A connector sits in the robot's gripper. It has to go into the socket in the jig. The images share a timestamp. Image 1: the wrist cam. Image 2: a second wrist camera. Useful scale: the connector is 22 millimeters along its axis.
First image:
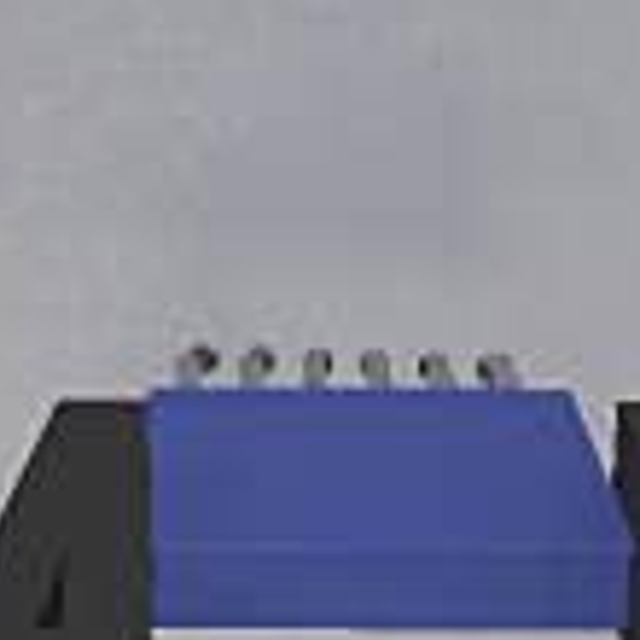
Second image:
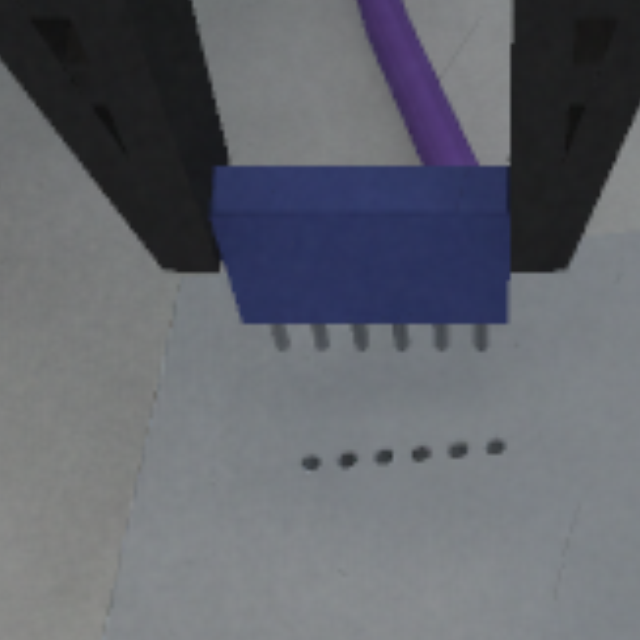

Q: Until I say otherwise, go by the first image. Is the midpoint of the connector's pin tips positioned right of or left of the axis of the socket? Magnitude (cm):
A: right, 0.03 cm

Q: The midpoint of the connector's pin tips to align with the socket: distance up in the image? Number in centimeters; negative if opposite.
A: -0.23

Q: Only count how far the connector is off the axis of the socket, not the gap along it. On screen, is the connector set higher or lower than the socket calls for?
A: higher

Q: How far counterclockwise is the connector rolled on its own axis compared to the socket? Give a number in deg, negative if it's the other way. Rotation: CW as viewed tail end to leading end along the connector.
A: -0.5

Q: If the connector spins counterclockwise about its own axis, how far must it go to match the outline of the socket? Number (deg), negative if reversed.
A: 0.5

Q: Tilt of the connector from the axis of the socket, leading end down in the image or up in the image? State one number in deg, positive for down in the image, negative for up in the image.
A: -16.8

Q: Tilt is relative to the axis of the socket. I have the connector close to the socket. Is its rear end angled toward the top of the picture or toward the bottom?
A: Bottom

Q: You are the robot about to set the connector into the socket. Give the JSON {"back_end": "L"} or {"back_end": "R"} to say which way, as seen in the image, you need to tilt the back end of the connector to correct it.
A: {"back_end": "L"}

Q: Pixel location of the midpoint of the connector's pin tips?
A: x=344, y=363

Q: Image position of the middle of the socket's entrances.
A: x=345, y=365

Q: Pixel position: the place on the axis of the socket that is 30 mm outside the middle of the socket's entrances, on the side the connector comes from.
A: x=325, y=488

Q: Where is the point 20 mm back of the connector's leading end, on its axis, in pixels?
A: x=386, y=569

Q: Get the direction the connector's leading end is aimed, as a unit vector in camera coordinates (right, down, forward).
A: [0.01, -0.25, 0.97]

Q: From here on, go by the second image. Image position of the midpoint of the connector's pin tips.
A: x=382, y=344

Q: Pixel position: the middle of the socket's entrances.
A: x=402, y=454

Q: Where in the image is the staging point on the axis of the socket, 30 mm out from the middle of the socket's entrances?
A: x=330, y=183

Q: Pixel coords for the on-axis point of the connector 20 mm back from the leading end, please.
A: x=362, y=202

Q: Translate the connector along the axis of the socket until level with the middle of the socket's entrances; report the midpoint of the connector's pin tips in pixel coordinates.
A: x=405, y=436

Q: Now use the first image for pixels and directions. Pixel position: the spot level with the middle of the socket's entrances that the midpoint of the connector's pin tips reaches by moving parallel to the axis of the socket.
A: x=350, y=327
